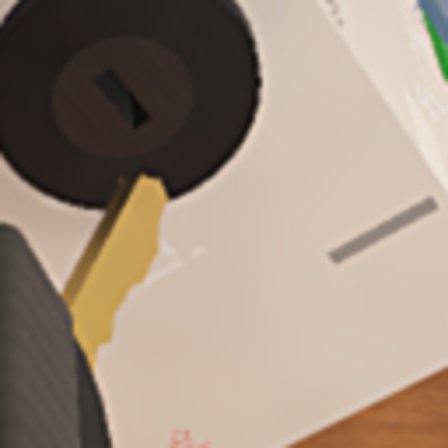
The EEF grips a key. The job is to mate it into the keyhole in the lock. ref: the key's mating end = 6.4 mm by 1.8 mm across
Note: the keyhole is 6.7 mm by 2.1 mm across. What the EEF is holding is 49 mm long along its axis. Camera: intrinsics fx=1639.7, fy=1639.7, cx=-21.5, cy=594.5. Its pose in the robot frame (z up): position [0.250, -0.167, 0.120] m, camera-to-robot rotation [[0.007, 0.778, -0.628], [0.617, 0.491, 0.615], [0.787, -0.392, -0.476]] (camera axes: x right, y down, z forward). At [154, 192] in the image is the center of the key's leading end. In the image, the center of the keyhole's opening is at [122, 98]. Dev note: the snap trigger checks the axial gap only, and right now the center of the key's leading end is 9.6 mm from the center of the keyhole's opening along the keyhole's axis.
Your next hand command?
Swing the key's tail end 18.8° right and 7.5° farther from the camera, pivoting on its tip. Twist it 11.0° counterclockwise, as seen from its tail end. Move the key 2.0 mm left and 3.2 mm closer to the camera. Then push it straight in.
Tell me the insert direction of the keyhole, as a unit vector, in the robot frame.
[-1.00, 0.01, 0.00]
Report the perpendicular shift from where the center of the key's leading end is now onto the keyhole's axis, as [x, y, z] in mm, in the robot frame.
[0.0, -3.8, -0.2]
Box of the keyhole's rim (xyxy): [91, 66, 152, 130]
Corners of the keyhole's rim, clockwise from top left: [91, 79], [110, 66], [152, 118], [133, 130]
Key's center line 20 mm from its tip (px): [86, 325]
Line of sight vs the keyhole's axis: 34.0°
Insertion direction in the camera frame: [0.00, -0.77, 0.64]
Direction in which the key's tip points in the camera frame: [0.34, -0.68, 0.65]
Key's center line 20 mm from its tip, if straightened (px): [171, 349]
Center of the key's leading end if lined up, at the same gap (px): [128, 164]
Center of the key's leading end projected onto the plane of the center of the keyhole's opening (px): [147, 126]
